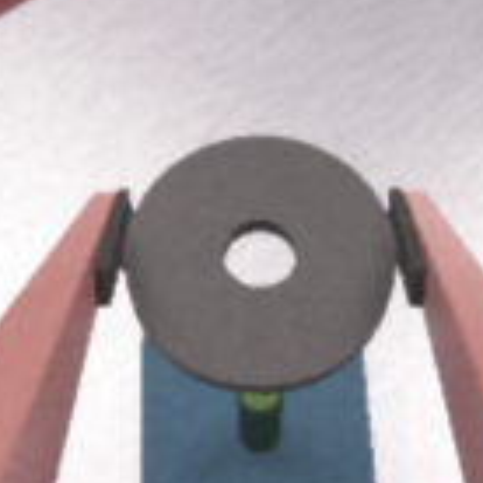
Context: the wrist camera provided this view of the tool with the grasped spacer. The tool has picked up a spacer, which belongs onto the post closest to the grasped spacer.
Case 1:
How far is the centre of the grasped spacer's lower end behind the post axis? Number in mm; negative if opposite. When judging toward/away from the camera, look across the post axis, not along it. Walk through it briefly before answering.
Lower end at (260, 264), post at (260, 389)
Gap along the axis ≈ 69.2 mm
Pushed straight on, it lands at (260, 396)
Its miss has a component of 7.7 px toward the viewer
Scale that way ≈ 4.55 px/mm
Offset = 7.7 / 4.55 = 1.7 mm
=> -1.7
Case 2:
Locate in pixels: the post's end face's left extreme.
(240, 389)
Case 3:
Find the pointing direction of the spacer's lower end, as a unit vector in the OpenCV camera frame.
[0.00, 0.48, 0.88]
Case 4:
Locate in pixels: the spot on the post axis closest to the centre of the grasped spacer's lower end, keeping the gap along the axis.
(260, 254)
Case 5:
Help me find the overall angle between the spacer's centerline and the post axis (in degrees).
0°
